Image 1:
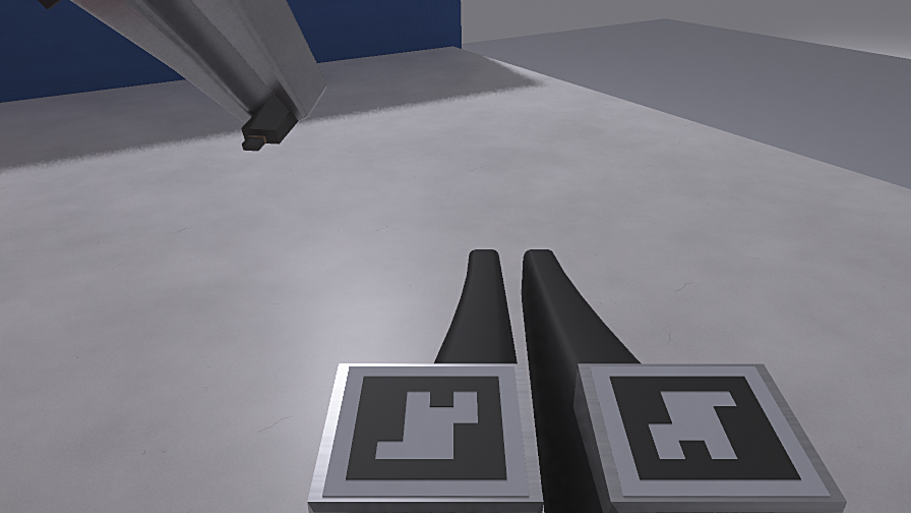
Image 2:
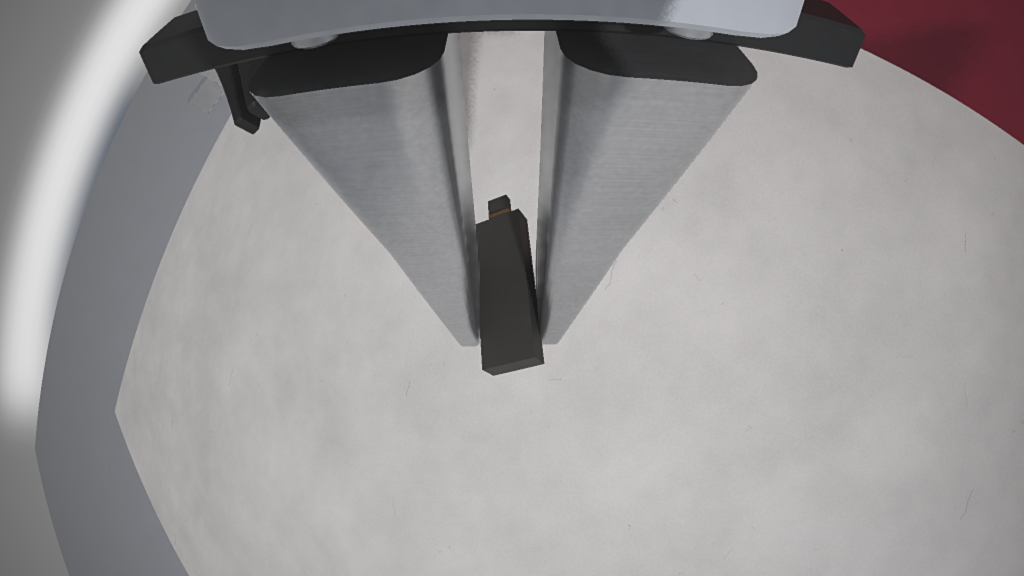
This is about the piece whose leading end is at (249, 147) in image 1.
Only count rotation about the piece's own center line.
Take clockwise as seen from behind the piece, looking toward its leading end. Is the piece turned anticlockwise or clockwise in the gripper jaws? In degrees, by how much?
26° anticlockwise
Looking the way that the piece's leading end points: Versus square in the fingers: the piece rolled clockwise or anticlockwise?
Anticlockwise
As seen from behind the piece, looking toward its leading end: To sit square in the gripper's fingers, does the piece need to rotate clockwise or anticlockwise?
Clockwise
